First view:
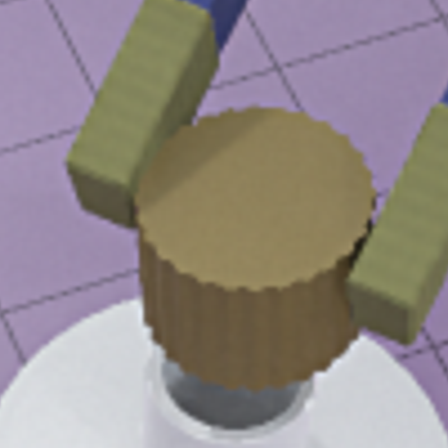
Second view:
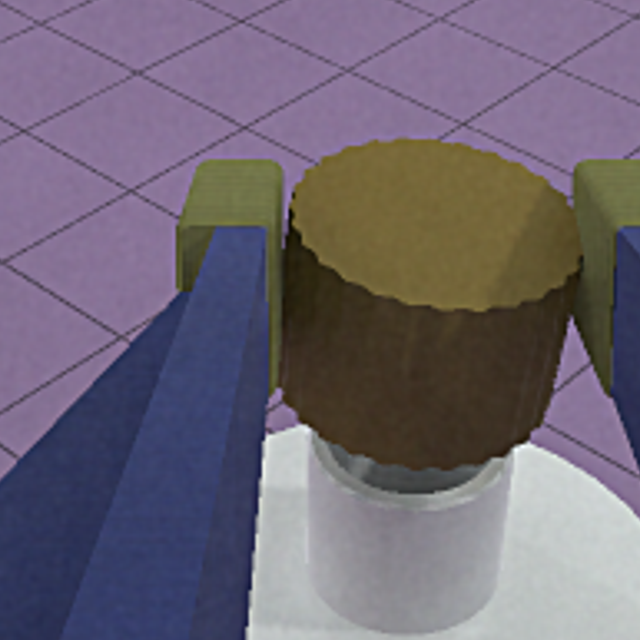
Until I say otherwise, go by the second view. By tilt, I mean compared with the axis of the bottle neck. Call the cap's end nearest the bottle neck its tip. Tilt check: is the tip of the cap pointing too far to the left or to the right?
left
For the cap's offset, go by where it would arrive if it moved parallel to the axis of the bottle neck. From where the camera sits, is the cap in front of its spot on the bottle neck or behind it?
in front
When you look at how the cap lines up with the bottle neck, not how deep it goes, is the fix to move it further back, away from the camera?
Yes
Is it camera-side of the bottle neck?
Yes.
